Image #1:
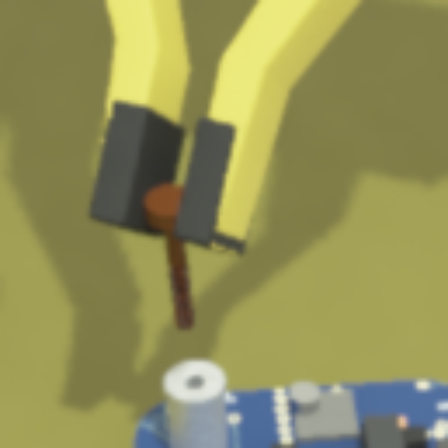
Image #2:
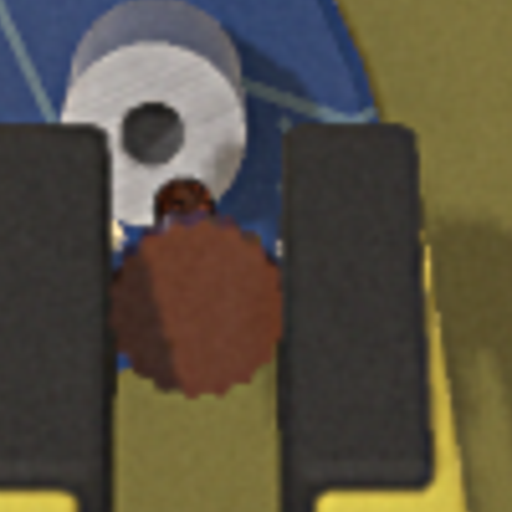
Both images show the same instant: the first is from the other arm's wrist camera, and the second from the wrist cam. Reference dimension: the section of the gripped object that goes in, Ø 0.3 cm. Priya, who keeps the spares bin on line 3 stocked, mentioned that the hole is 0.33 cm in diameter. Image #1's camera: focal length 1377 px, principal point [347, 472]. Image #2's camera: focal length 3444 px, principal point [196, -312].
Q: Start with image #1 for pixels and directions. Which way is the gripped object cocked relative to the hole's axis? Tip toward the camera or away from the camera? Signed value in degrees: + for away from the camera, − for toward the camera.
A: 1
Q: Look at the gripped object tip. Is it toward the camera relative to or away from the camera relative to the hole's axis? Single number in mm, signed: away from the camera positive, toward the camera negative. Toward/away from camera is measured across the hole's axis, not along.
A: 2.0
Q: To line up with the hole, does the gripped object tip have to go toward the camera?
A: yes
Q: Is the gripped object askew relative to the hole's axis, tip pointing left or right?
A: right
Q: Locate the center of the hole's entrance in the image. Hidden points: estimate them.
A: [194, 380]
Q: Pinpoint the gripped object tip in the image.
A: [185, 324]
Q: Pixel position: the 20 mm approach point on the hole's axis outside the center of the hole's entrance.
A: [187, 278]
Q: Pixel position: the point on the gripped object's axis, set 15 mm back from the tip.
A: [175, 244]
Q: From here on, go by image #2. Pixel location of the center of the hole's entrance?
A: [152, 135]
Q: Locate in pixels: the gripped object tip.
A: [183, 206]
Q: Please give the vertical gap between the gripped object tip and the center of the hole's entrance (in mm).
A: 9.8
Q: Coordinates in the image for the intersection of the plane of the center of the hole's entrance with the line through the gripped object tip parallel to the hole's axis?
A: [184, 164]
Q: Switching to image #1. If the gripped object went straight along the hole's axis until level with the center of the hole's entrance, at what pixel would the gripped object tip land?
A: [188, 372]
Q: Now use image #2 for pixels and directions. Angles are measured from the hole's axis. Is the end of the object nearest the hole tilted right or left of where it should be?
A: left
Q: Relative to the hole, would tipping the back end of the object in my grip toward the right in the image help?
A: No
